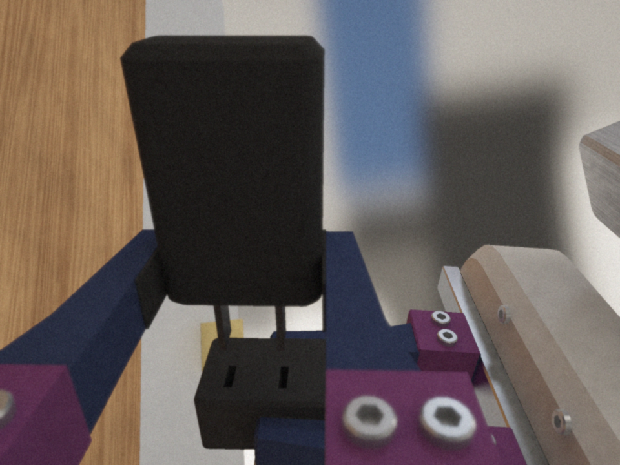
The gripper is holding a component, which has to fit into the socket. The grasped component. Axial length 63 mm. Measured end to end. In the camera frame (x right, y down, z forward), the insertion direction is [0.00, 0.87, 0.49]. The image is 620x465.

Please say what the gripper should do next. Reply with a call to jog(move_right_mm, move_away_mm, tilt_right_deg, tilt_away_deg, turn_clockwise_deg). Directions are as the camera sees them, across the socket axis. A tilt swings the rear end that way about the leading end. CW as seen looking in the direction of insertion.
jog(0.0, 0.0, 0, 0, 0)
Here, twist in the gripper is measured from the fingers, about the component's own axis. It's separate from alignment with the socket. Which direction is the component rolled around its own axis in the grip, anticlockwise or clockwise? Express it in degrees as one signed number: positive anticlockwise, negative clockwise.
0
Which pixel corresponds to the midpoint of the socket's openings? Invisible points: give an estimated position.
(256, 376)
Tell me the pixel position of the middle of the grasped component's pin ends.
(253, 341)
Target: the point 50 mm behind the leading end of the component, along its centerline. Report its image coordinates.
(234, 120)
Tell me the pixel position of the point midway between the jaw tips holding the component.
(249, 250)
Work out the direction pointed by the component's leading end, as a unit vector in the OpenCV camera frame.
[0.00, 0.87, 0.49]
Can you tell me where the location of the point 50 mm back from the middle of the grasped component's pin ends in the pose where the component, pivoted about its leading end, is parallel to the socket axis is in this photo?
(234, 120)
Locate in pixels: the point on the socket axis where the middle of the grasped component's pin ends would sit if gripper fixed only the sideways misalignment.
(253, 341)
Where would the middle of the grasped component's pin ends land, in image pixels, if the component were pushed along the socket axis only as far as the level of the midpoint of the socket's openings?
(256, 376)
